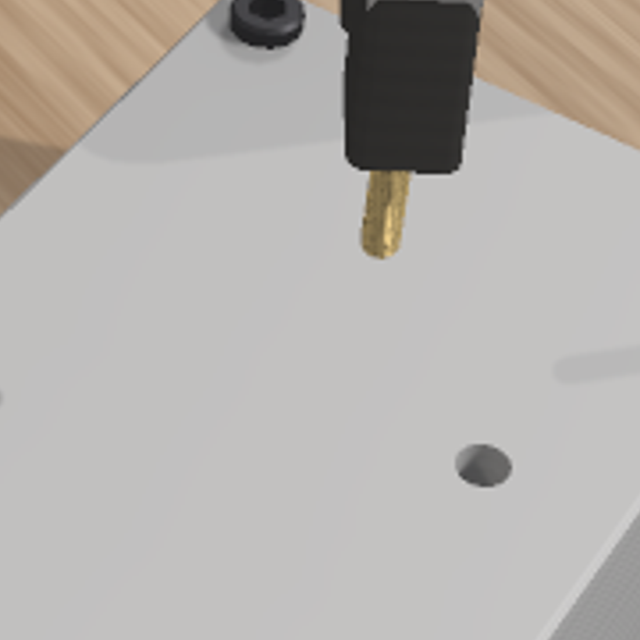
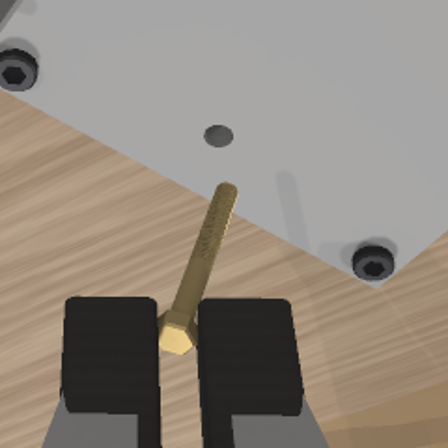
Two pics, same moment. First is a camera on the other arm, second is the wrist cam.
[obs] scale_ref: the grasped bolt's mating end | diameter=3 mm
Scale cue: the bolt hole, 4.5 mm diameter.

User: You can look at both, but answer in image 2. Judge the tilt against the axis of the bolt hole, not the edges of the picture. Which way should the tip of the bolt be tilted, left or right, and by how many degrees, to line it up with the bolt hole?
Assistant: Left, 13 degrees
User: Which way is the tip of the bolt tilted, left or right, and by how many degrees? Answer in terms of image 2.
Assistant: Right, 13 degrees
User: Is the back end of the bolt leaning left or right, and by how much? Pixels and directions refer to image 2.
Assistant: Left, 13°
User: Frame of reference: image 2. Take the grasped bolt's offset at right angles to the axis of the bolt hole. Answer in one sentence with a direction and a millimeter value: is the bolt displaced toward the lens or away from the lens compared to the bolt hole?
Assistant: It is displaced 10.0 mm toward the lens.
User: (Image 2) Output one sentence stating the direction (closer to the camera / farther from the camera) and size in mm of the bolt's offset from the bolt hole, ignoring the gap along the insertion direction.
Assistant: The bolt is 10.0 mm closer to the camera.
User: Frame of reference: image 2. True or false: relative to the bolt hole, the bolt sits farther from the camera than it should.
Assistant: False
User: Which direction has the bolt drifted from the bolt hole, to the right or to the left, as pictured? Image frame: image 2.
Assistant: It has drifted to the right.
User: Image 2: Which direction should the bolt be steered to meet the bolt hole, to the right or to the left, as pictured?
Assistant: It should be steered to the left.
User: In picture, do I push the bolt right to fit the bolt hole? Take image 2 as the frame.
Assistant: No
